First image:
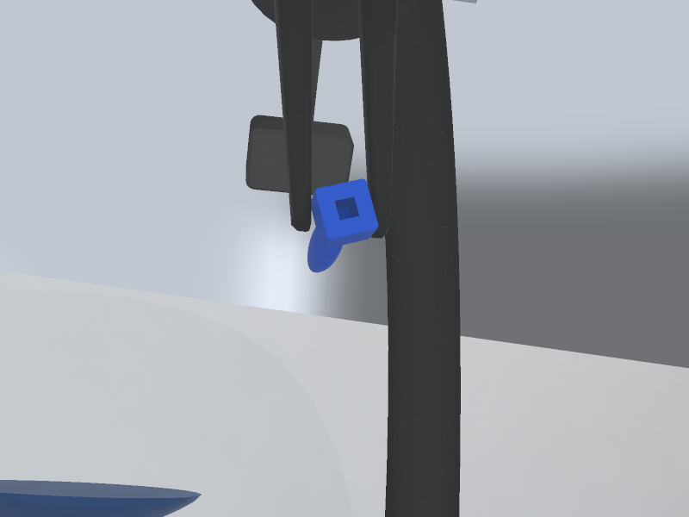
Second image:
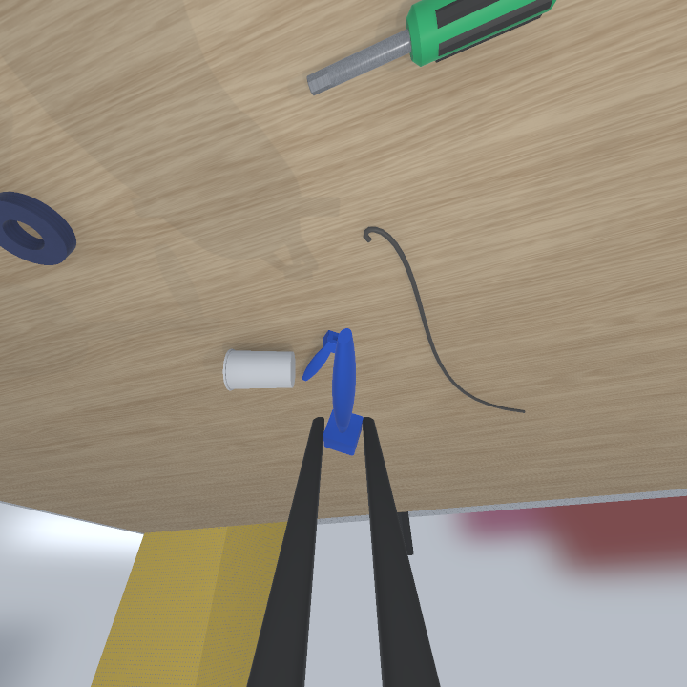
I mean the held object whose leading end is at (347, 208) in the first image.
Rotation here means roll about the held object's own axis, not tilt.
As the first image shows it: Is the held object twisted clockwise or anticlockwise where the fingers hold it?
Anticlockwise
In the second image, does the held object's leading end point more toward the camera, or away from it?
Away
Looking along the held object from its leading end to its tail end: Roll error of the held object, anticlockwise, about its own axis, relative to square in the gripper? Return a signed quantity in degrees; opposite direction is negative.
18
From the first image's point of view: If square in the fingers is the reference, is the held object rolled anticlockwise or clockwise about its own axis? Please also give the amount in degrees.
Anticlockwise, 18 degrees
